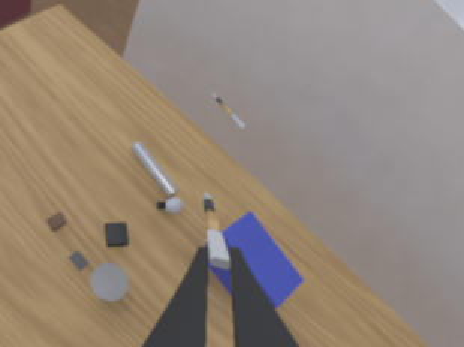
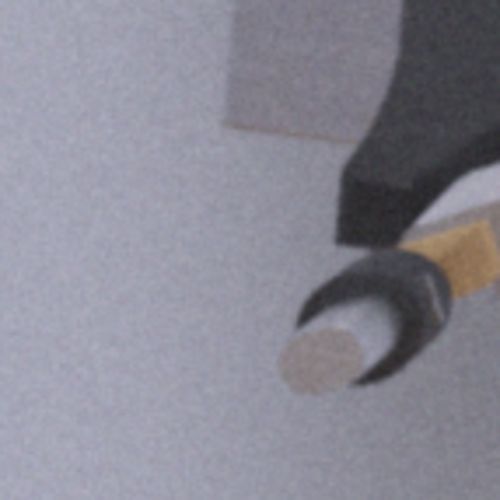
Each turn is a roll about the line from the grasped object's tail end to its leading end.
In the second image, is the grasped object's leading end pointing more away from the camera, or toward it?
toward
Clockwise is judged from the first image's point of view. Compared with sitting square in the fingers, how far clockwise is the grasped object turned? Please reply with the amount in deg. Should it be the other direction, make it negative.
24
